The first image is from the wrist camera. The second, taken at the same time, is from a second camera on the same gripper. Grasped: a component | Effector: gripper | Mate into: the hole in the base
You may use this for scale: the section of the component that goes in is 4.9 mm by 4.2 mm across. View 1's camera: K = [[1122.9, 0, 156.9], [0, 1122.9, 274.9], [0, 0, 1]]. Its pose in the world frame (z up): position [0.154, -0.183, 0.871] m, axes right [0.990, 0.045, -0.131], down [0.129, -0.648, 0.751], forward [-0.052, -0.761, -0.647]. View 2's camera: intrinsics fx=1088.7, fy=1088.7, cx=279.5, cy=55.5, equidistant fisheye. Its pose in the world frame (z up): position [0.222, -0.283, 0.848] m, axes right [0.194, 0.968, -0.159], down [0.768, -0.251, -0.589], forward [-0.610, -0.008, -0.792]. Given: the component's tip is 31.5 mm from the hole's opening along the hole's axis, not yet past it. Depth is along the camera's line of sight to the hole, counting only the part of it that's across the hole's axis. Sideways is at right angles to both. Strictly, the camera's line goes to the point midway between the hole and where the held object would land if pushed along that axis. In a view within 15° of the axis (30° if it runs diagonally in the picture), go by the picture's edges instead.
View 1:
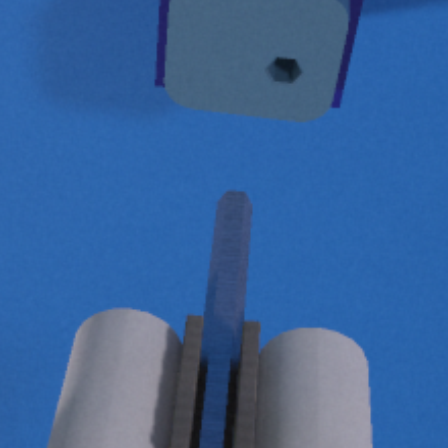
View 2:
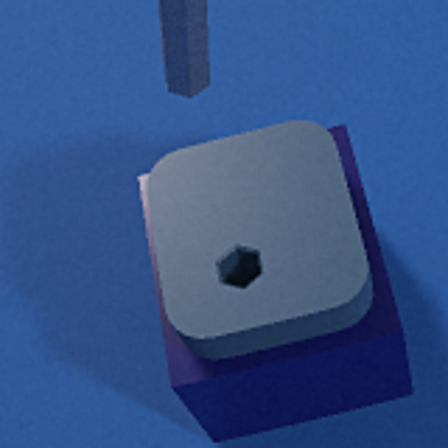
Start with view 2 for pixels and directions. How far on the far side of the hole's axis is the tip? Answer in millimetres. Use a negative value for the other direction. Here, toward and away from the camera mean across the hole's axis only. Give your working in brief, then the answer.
View 2: tip at (187, 80), hole at (239, 266)
View 1: tip at (235, 202), hole at (284, 72)
Let g be the gap along the axis, d the offset away from view 2's camera, and s the offset to the right in view 2
s ≈ 2.6 mm
In view 2 it looks 18.9 mm out along the axis: 0.47 g + 0.88 d - 0.02 s = 18.9
In view 1 it looks 18.1 mm out along the axis: 0.63 g + 0.09 d - 0.77 s = 18.1
Solving: g = 31.2 mm, d = 4.9 mm
Answer: 4.9
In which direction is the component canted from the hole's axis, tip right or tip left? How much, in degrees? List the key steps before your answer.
Tip at (187, 80)
10 mm back along its center line: (182, 15)
If it were straight, that would be at (162, 18)
The difference has a component of 19.8 px right
At about 10.83 px/mm, that's 19.8 / 10.83 = 1.8 mm
Its back end leans asin(1.8 / 10) = 10° that way, so its tip points left
Answer: 10° left
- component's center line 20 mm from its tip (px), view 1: (226, 294)
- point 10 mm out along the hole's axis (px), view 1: (280, 114)
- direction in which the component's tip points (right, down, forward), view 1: [0.11, -0.62, 0.78]
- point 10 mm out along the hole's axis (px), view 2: (222, 229)
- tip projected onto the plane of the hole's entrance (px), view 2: (245, 226)
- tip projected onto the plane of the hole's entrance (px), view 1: (252, 59)
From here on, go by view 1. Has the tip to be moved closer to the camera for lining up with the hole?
no
